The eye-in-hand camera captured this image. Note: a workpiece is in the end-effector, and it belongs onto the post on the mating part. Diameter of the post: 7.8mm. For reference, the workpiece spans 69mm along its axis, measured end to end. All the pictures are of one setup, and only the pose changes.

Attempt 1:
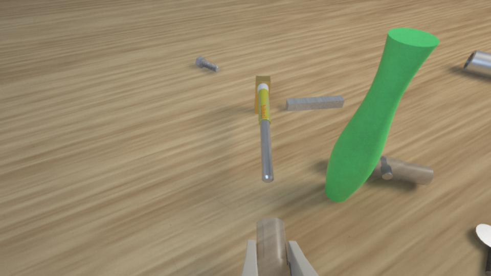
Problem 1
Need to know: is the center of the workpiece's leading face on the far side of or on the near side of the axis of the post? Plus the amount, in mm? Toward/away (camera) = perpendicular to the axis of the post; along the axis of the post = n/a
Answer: 0.0 mm

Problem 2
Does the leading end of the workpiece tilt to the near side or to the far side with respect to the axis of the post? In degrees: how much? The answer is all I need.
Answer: 0°

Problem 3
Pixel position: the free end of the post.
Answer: (267, 180)

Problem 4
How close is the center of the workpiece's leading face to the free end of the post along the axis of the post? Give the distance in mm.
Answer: 28.9 mm

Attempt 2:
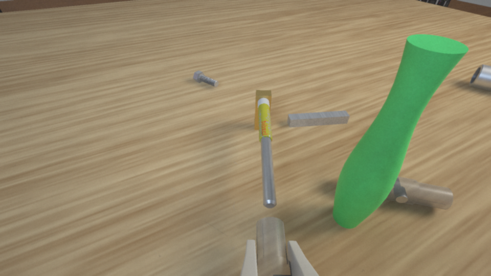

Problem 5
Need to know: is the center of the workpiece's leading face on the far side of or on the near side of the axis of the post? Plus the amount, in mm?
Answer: Far side, 6.0 mm

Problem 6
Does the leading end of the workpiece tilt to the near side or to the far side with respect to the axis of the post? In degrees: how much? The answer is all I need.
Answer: 0°

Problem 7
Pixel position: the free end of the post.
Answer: (270, 205)

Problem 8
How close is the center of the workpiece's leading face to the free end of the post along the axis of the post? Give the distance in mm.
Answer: 7.8 mm

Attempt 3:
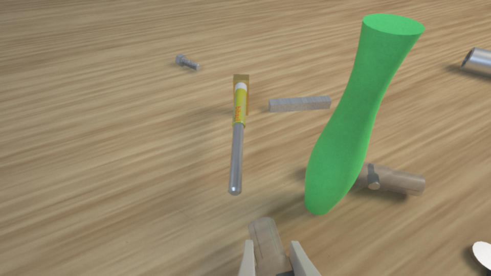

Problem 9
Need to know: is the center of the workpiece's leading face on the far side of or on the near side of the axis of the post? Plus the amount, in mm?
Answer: Far side, 11.7 mm

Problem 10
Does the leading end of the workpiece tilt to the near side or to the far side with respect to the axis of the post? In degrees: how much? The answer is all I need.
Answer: Far side, 2°

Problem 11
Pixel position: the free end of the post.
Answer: (234, 193)

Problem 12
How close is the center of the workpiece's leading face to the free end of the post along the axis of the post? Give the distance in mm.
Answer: 12.3 mm
